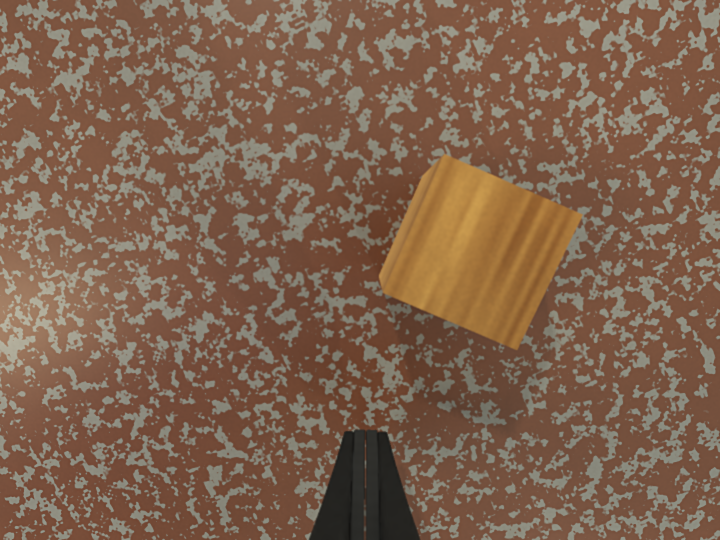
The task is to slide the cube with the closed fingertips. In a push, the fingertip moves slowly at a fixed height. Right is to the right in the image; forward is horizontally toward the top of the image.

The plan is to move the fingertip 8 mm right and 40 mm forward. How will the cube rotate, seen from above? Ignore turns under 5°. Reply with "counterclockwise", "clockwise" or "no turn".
clockwise
